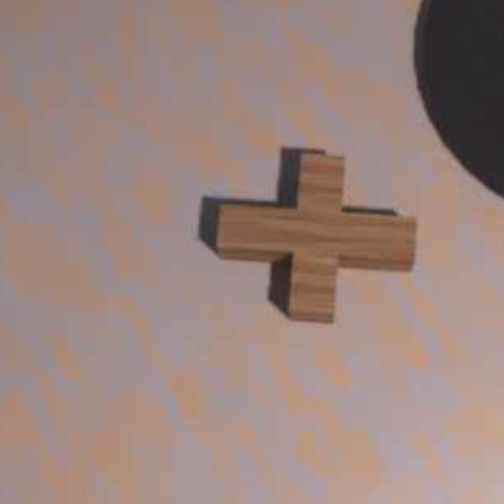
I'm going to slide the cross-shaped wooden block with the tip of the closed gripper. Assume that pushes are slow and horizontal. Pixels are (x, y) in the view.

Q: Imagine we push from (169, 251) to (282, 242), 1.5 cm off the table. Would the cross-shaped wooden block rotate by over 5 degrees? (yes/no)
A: no
